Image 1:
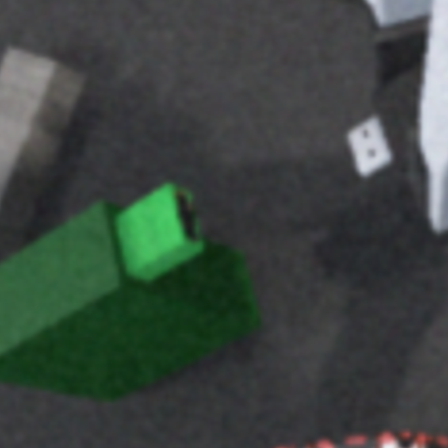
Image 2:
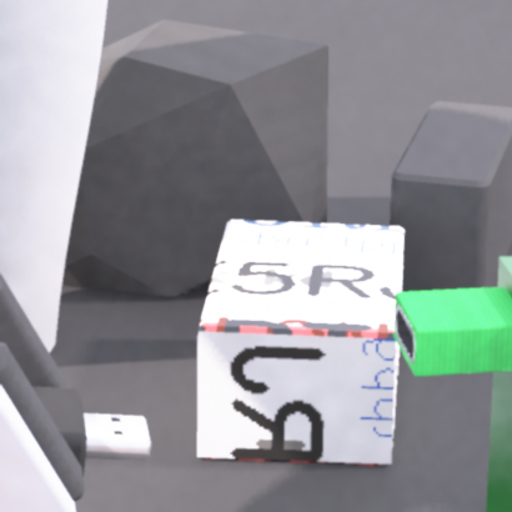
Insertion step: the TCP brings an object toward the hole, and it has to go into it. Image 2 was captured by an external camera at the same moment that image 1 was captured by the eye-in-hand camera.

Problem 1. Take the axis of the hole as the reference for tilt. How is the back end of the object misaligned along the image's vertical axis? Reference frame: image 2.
Tilted up
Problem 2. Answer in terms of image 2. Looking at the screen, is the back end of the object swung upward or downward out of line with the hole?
upward
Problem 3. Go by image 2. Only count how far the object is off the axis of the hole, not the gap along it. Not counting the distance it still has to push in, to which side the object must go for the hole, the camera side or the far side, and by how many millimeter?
To the camera side, 4.3 mm.
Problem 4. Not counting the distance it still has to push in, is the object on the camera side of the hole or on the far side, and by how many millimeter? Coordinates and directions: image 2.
On the far side, 4.3 mm.
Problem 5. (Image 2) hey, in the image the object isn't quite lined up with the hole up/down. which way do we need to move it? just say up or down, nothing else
up
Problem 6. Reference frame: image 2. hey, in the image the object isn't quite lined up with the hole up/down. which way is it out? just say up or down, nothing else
down
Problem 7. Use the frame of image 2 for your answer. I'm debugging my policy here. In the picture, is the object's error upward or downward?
Downward
